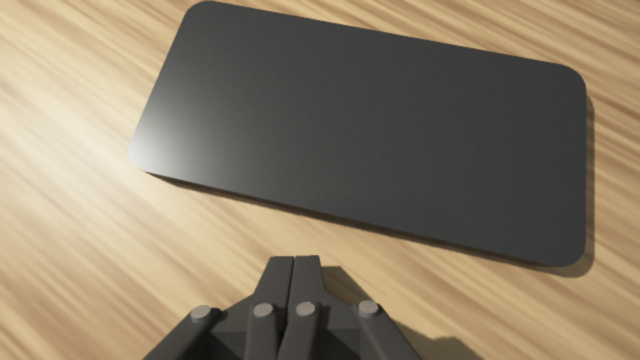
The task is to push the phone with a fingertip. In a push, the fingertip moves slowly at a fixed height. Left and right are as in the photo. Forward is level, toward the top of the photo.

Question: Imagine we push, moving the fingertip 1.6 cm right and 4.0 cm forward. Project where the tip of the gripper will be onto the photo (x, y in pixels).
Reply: (339, 158)

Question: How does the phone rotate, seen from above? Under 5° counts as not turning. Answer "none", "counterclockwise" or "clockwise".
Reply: none

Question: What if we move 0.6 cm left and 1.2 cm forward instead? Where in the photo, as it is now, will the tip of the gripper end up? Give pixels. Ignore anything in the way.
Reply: (278, 236)

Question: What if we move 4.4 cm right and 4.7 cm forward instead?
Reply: (413, 141)
